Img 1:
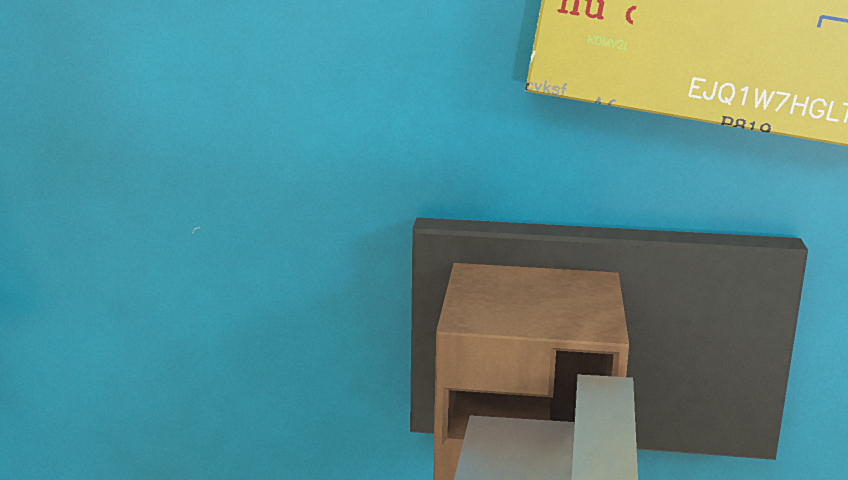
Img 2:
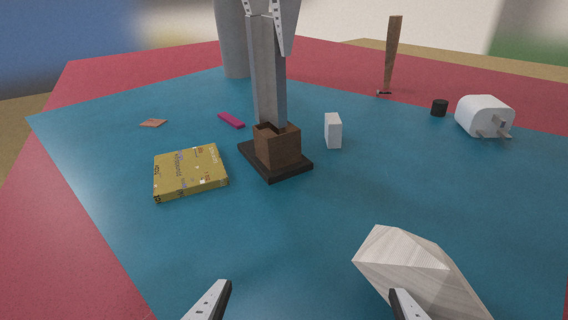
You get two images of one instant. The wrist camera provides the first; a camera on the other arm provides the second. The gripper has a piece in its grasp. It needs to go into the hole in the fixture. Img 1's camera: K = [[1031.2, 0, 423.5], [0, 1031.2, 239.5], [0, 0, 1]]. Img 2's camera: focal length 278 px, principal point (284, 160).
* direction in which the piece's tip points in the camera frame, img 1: [0.16, -0.34, 0.93]
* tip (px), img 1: (548, 441)
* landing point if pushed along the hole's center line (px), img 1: (548, 434)
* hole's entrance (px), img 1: (526, 422)
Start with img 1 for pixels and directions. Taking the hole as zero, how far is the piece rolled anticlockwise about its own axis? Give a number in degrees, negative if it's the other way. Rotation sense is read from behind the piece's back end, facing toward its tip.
2
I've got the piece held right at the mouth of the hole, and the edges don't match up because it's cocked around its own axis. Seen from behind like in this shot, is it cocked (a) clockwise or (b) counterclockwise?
b
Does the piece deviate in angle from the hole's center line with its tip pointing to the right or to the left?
right
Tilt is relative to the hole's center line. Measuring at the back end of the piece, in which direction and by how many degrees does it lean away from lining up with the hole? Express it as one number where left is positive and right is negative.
+3°
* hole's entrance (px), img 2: (275, 127)
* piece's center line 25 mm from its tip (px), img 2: (274, 98)
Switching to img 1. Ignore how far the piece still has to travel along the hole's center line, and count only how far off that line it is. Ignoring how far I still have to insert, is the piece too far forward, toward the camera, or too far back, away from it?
It's too far back.
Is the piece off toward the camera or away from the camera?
away from the camera
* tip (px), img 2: (275, 122)
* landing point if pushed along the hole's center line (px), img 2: (275, 125)
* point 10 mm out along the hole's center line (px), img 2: (275, 117)
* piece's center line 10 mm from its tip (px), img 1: (545, 470)
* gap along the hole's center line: 3 mm
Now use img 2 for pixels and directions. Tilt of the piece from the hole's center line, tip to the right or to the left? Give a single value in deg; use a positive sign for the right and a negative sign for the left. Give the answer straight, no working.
-1
